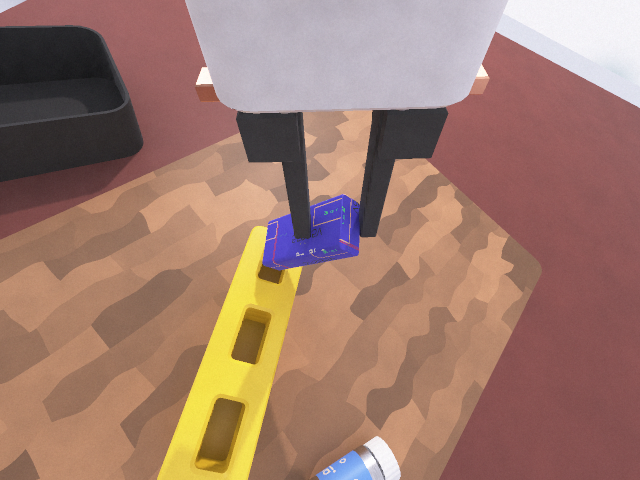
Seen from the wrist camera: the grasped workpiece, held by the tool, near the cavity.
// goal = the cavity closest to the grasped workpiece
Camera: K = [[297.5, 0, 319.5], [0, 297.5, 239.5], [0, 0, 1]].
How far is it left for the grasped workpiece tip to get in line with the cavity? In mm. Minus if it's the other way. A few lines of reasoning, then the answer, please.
Tip at [274, 245], cavity at [275, 259]
Gap along the axis ≈ 13.7 mm
Pushed straight in, it lands at [271, 253]
Its miss has a component of 5.7 px left
Scale that way ≈ 1.39 px/mm
Offset = 5.7 / 1.39 = 4.1 mm
So: -4.1

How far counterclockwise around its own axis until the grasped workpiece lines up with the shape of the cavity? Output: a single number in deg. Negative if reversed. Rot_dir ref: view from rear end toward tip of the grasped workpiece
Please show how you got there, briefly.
Across its tip, its midline runs from [271, 267] to [277, 224]
Matched to the cavity, that would run from [267, 265] to [280, 226]
So it's rolled about 12° counterclockwise
So: -12

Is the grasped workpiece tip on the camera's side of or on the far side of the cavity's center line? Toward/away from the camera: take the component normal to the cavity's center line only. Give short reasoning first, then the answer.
Tip at [274, 245], cavity at [275, 259]
Gap along the axis ≈ 13.7 mm
Pushed straight in, it lands at [271, 253]
Its miss has a component of 4.2 px away from the camera
Scale that way ≈ 1.26 px/mm
Offset = 4.2 / 1.26 = 3.3 mm
So: far side

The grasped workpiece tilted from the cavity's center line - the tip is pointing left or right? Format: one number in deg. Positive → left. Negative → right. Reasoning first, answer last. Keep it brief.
Tip at [274, 245]
50 mm back along its center line: [329, 230]
If it were straight, that would be at [288, 206]
The difference has a component of 47.6 px right
At about 1.79 px/mm, that's 47.6 / 1.79 = 26.6 mm
Its rear end leans asin(26.6 / 50) = 32° that way, so its tip points left
So: 32

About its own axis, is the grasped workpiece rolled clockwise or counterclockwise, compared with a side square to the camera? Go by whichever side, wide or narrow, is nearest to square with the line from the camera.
clockwise

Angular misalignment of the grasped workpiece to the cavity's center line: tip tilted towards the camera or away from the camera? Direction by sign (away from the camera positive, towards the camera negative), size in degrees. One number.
1
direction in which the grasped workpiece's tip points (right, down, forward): [-0.73, 0.19, 0.66]
